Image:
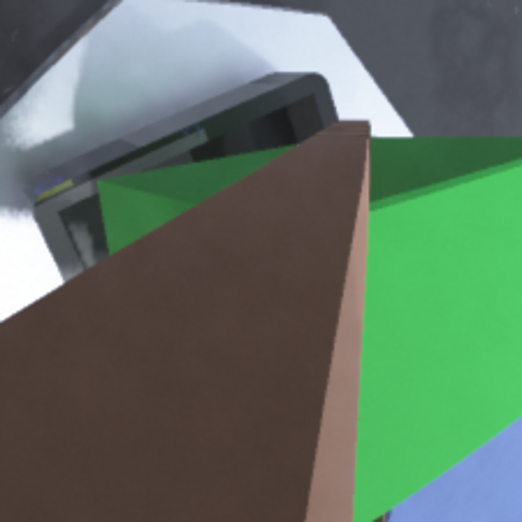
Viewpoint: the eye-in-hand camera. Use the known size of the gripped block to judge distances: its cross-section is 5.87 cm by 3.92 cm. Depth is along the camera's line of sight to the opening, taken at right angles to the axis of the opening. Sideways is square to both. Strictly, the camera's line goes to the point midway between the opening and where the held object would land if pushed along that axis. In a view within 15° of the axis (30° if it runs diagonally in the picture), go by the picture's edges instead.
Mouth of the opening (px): x=228, y=238
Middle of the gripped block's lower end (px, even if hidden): x=244, y=248
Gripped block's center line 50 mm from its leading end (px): x=417, y=296
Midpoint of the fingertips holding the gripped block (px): x=361, y=267
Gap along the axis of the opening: 8.0 mm
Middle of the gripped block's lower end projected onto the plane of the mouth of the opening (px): x=228, y=239
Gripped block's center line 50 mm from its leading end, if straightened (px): x=397, y=327

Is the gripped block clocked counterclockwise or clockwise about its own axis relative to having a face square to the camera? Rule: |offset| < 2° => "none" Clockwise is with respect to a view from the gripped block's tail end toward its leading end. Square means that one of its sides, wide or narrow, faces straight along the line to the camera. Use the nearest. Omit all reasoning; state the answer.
Counterclockwise

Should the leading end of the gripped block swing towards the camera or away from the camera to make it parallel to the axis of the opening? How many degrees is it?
Away, 1°

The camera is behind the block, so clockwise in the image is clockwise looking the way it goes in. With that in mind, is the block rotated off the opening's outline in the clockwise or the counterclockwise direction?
It's rotated off in the clockwise direction.

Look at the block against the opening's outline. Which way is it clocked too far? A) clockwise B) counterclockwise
A

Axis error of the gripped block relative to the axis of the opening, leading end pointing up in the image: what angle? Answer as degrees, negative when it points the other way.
-6
